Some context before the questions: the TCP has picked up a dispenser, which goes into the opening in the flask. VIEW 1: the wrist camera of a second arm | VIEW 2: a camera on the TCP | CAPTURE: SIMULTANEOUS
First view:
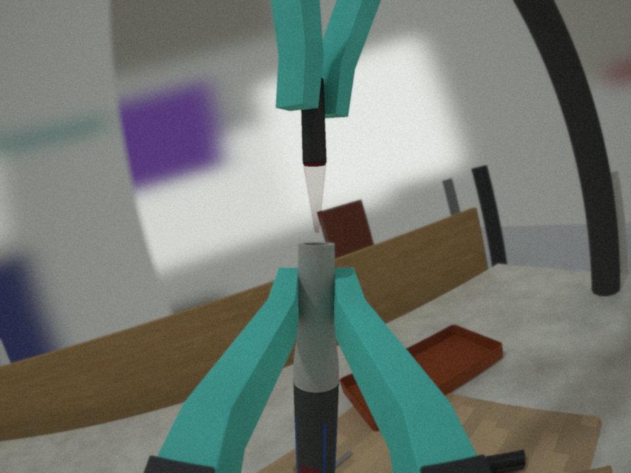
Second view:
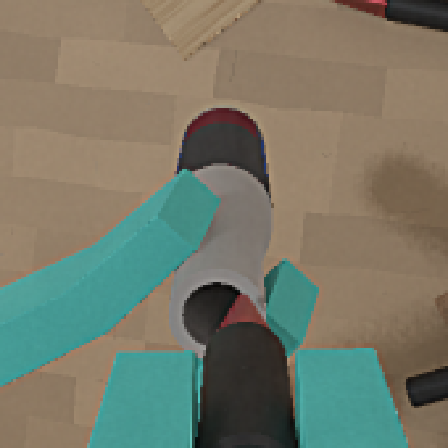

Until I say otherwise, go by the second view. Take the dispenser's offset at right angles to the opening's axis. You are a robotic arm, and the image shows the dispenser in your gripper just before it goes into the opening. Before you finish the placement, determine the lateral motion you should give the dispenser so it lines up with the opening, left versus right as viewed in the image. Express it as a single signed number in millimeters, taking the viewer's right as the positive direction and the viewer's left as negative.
-4.6 mm

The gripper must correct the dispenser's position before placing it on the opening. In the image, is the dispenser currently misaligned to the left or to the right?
To the right

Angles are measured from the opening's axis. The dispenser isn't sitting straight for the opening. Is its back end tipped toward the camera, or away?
Toward

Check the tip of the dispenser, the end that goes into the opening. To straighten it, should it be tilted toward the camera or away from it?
Toward the camera

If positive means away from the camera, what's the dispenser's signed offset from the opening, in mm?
-4.5 mm

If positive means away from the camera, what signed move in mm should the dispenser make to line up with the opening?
+4.5 mm
